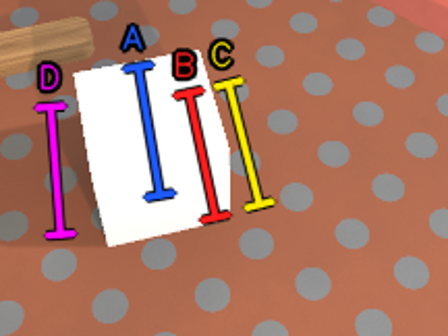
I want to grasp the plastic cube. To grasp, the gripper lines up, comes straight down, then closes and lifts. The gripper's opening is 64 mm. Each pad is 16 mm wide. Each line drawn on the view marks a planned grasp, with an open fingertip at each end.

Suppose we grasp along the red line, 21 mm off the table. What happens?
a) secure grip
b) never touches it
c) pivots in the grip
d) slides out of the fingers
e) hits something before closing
a
